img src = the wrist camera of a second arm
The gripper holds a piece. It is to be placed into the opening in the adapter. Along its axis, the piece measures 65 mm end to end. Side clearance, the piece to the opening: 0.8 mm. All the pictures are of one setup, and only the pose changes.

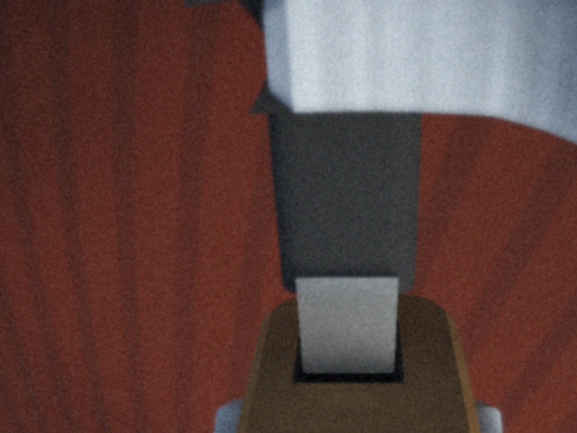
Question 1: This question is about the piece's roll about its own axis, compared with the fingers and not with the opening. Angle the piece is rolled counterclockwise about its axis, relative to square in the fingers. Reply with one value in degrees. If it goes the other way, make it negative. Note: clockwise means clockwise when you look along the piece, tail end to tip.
0.0
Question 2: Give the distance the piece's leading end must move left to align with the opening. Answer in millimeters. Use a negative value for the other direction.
0.0
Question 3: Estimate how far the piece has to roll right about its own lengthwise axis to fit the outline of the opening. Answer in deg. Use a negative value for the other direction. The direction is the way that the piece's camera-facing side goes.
0.0
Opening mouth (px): (349, 349)
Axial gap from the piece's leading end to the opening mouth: 0.3 mm

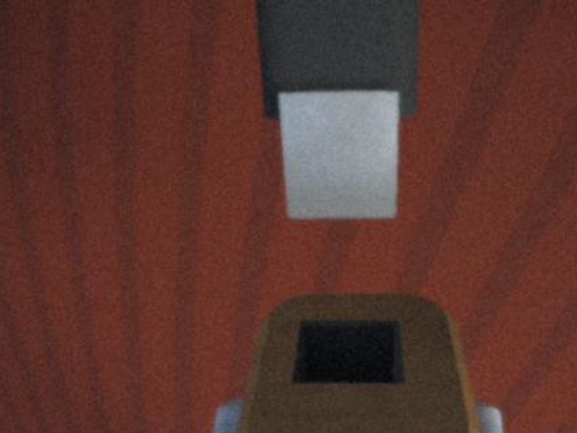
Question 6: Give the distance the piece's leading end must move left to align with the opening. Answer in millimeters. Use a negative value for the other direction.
-0.4
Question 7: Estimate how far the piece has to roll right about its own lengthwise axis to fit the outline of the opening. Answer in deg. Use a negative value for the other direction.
0.0
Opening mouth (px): (349, 349)
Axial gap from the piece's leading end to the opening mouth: 20.1 mm

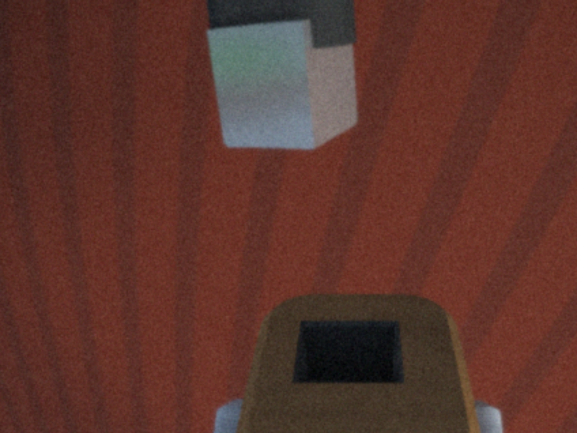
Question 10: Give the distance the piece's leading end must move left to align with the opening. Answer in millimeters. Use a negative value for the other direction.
-5.5
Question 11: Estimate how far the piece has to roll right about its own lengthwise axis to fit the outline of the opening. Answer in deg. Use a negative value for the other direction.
23.5
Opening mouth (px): (349, 349)
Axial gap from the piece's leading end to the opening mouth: 26.6 mm

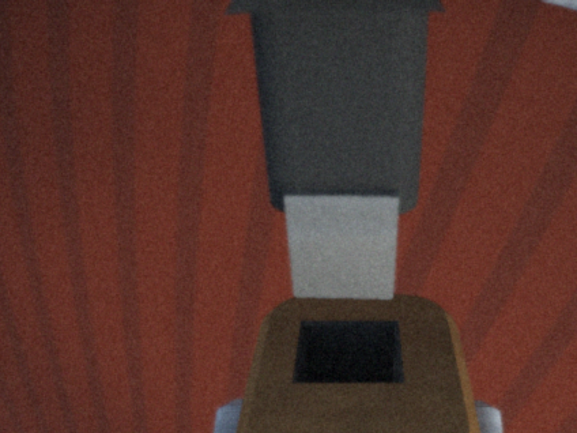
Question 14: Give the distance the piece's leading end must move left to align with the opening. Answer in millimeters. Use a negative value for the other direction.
-0.3
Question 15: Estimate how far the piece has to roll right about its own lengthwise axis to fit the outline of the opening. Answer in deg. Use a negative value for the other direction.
1.5
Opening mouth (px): (349, 349)
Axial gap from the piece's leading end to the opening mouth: 11.4 mm

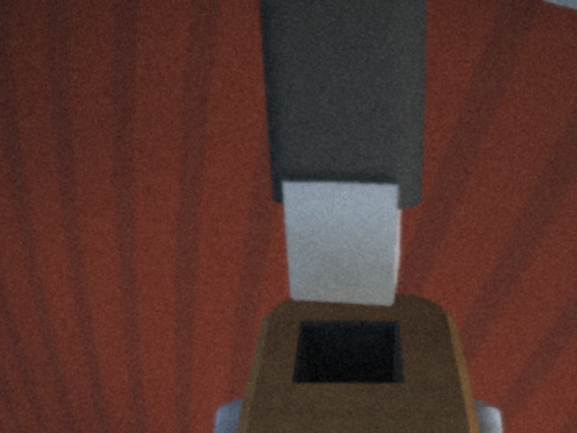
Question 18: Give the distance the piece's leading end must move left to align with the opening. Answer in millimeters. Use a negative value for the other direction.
0.0
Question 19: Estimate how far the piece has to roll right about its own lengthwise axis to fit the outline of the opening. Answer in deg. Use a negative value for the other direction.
6.8
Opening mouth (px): (349, 349)
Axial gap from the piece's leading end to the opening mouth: 11.4 mm

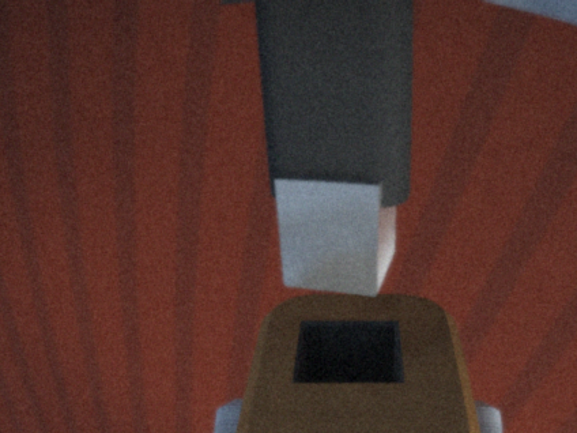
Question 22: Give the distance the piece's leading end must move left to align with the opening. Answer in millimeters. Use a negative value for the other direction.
-0.7
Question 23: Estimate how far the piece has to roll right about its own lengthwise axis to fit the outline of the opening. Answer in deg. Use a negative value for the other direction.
13.3
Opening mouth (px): (349, 349)
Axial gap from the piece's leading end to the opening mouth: 10.4 mm

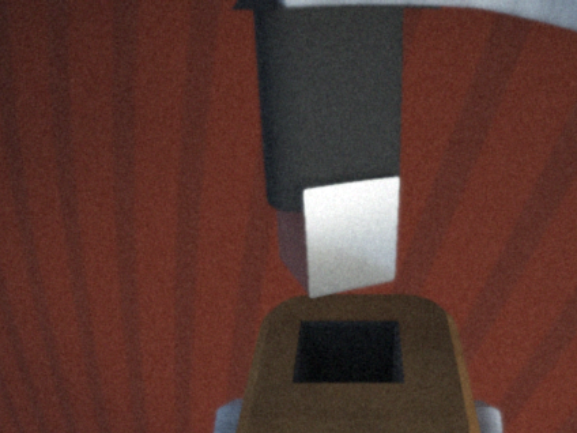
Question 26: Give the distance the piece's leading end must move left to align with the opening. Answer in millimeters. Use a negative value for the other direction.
-1.5
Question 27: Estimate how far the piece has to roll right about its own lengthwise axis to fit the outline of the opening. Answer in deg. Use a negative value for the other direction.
-24.6
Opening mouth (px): (349, 349)
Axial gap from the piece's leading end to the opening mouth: 9.2 mm

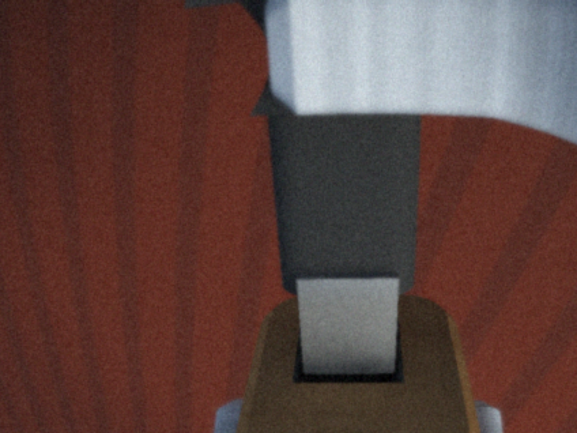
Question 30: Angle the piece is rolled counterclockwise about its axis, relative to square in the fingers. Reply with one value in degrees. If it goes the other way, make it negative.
0.0
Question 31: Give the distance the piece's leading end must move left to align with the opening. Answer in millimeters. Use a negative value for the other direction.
0.0
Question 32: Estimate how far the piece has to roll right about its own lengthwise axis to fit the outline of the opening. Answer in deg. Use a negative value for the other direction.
-1.0
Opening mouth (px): (349, 349)
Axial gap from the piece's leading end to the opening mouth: 0.1 mm
